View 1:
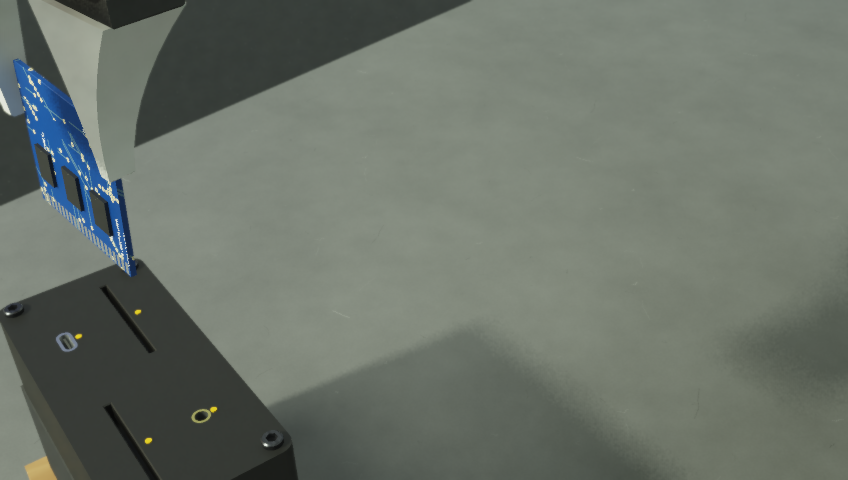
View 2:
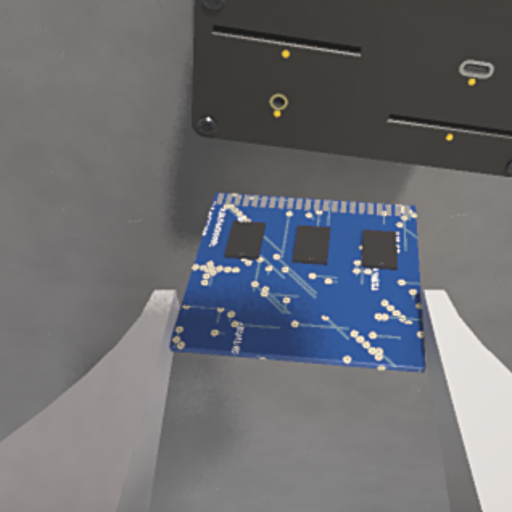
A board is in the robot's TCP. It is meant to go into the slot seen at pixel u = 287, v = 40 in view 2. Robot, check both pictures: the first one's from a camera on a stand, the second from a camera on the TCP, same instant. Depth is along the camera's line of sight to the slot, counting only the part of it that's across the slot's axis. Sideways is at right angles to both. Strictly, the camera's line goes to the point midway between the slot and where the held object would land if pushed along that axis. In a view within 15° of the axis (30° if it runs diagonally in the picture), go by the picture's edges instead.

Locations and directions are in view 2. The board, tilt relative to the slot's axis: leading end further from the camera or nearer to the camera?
nearer
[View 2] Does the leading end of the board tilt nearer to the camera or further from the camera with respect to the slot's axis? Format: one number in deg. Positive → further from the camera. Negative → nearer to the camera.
-2
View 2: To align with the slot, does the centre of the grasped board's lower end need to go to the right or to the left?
left
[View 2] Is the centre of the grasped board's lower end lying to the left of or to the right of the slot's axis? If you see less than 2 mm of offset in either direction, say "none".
right
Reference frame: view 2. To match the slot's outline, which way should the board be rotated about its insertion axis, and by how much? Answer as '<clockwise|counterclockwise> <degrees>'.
clockwise 9
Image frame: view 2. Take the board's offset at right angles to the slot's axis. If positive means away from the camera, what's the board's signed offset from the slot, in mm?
+6.5 mm
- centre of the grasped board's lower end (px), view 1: (88,235)
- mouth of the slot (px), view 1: (135,447)
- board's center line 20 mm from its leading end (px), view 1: (75,171)
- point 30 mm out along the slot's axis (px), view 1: (113,372)
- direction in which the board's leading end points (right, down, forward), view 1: [-0.05, 0.79, 0.61]
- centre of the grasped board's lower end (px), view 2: (314,201)
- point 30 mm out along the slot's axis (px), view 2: (285,88)
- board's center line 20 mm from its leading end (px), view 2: (306,266)
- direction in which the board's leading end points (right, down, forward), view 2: [0.10, -0.72, 0.69]
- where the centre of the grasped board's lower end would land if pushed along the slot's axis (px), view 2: (310,60)
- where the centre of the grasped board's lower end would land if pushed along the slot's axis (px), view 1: (141,424)
